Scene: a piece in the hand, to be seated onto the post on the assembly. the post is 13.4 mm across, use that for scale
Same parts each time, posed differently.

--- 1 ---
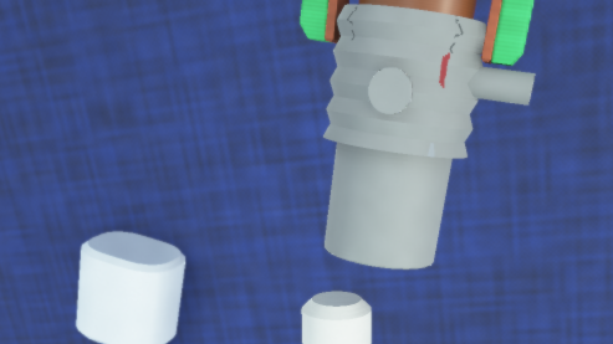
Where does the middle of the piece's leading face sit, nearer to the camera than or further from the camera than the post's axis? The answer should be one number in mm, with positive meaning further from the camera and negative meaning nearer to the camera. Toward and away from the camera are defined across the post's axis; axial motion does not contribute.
-5.5

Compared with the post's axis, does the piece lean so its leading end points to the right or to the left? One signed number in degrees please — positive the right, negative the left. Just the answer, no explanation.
-7

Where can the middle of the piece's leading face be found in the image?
(378,254)

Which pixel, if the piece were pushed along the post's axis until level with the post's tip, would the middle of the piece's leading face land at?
(377,308)

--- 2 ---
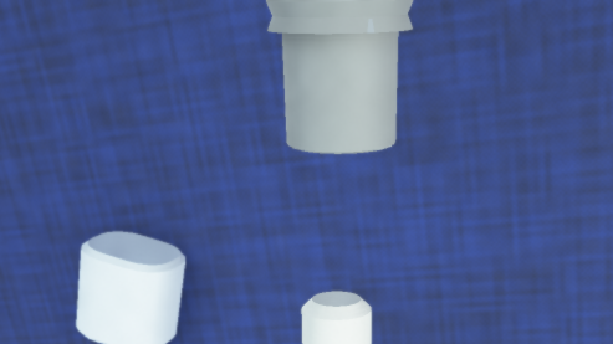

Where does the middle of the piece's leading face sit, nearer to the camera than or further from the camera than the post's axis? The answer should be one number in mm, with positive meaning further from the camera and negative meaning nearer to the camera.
+4.3

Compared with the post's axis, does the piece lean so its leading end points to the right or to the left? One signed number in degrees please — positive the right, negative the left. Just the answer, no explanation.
+1

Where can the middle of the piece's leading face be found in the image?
(341,142)

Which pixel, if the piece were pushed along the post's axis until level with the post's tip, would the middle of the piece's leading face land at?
(341,291)

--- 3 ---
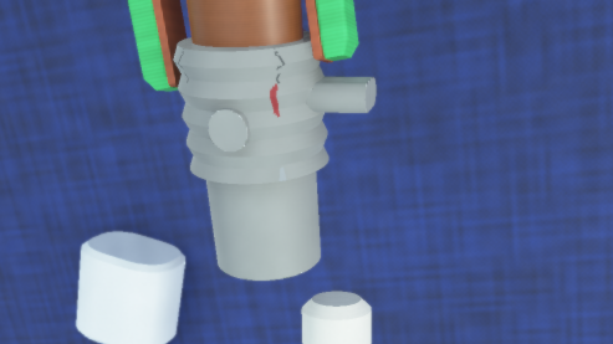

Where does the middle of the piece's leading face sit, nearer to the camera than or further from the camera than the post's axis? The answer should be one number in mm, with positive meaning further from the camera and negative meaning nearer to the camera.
+3.6

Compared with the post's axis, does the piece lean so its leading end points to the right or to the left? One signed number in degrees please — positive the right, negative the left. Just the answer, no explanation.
+3

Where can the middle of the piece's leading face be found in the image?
(269,258)

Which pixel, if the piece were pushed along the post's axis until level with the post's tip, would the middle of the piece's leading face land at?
(270,294)

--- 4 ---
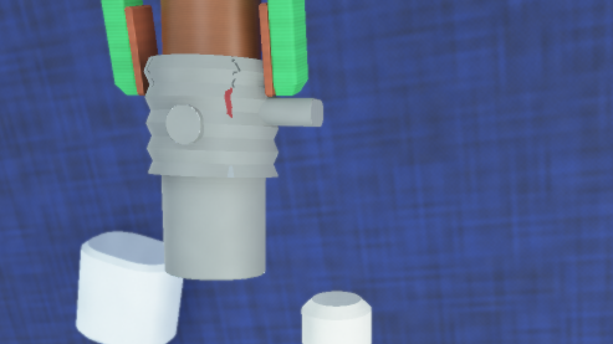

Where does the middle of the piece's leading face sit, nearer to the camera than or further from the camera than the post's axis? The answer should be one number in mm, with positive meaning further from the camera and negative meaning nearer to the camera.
+9.5

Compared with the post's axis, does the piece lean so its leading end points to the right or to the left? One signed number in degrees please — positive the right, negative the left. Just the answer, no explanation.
-2

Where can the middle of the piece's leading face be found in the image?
(215,271)

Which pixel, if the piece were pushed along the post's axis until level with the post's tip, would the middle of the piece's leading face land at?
(216,287)

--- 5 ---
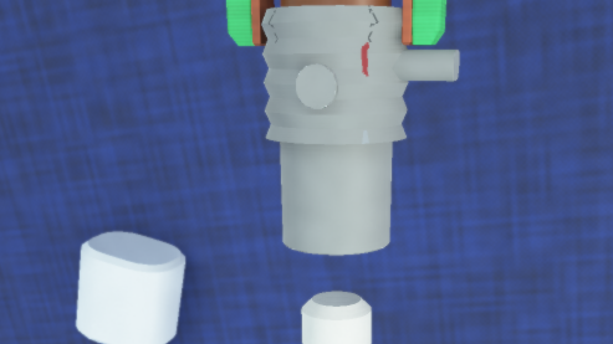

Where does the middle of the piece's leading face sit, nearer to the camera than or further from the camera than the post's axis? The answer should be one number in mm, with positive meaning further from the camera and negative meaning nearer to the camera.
0.0

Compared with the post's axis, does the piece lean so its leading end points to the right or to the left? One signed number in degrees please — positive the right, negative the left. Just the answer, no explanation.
0

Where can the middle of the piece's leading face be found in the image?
(336,242)

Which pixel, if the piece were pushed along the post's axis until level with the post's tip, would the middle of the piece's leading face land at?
(336,298)

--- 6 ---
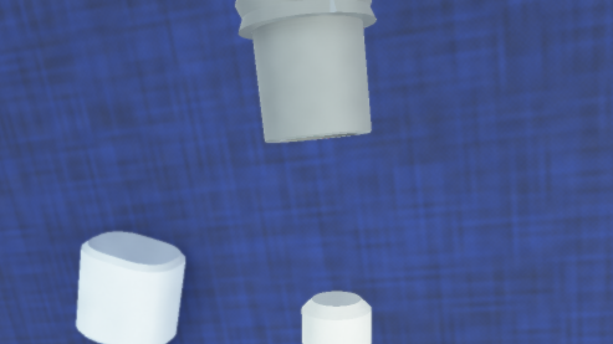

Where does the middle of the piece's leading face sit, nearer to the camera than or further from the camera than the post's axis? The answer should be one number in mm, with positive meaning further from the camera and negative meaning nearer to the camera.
+6.7

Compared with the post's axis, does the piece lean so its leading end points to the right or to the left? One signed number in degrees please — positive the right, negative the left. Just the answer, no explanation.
+5

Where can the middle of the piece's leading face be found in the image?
(318,137)

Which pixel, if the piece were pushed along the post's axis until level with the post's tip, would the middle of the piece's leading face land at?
(320,288)

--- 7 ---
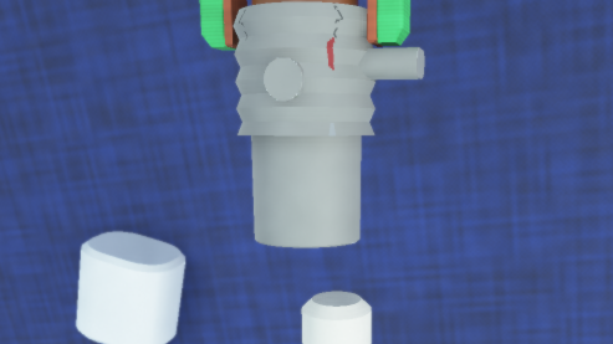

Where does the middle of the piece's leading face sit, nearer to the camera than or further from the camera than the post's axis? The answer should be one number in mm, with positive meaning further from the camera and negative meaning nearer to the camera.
+2.0

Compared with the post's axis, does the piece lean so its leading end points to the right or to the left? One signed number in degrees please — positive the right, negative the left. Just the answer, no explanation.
0

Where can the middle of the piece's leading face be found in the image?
(307,239)

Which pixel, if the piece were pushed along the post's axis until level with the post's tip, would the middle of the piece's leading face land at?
(308,295)

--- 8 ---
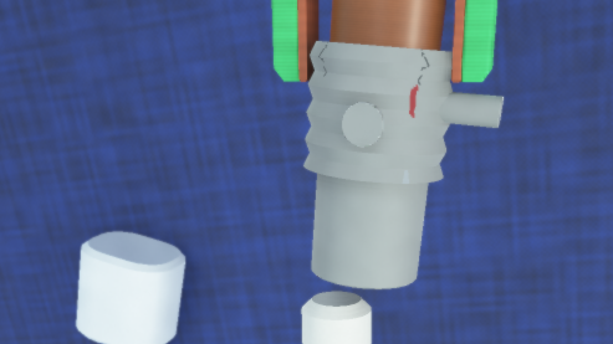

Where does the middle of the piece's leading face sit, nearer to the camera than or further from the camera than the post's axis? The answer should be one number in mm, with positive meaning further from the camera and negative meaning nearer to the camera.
-1.4

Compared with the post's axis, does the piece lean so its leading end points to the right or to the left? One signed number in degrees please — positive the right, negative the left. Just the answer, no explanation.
-4

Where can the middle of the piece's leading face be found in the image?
(363,272)

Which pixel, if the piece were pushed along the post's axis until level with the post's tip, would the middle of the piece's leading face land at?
(363,301)
